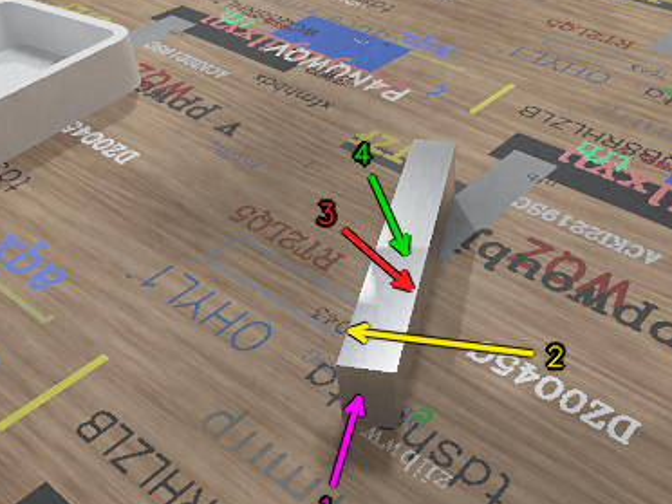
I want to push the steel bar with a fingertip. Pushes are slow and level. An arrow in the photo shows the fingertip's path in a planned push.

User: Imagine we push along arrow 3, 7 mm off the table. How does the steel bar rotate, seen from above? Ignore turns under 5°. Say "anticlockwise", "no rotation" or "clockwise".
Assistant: no rotation
